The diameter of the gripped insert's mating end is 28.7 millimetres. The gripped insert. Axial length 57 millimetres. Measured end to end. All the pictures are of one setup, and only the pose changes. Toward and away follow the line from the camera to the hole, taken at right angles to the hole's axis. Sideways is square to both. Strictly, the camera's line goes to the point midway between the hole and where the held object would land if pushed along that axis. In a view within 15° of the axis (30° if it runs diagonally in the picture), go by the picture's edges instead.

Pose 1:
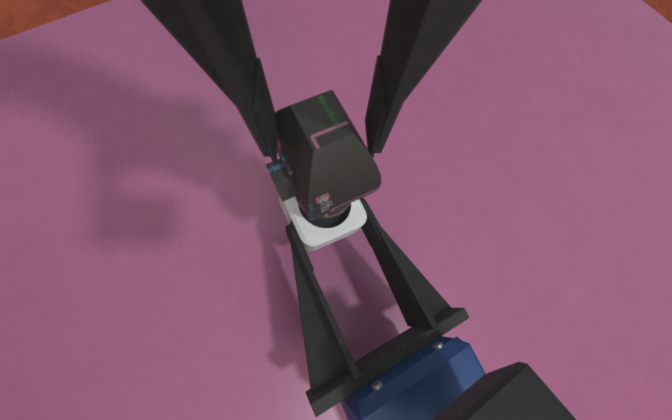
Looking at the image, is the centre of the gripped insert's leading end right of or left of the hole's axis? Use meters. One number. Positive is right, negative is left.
-0.003

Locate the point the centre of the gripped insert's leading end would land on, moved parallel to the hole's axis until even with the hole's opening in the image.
(319, 201)

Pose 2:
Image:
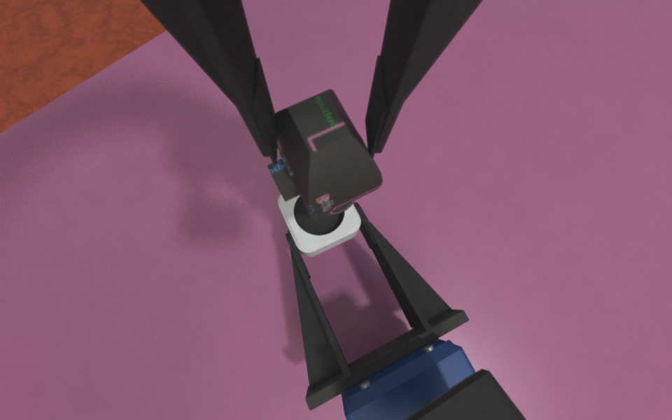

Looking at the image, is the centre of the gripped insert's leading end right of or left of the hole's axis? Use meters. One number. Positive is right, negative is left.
0.006

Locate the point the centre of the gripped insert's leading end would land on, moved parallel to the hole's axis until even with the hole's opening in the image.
(329, 205)

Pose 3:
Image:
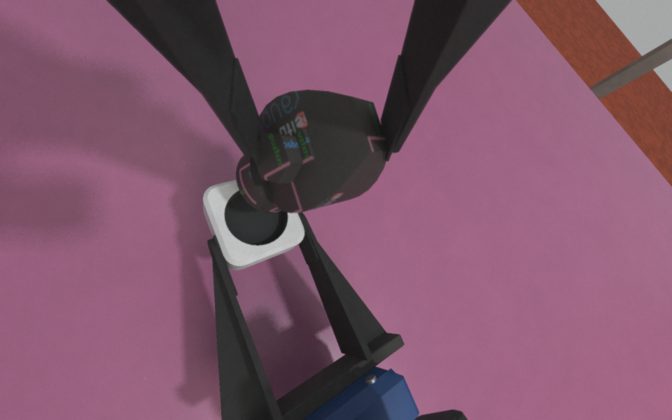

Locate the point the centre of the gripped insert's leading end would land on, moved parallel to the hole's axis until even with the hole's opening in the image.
(258, 194)

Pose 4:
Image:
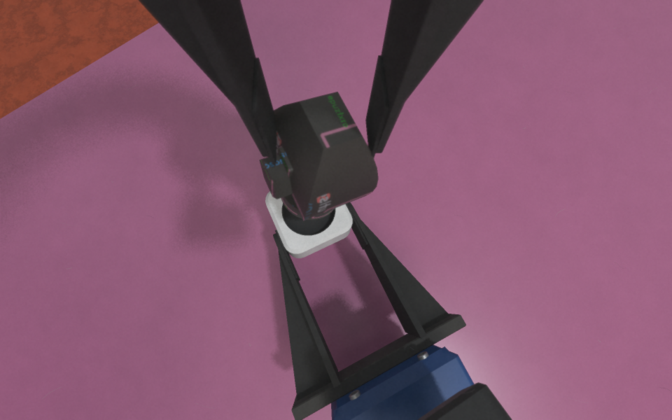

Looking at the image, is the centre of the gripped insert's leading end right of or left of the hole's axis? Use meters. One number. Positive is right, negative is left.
0.002

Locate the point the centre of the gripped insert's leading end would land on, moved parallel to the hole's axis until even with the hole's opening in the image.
(311, 204)
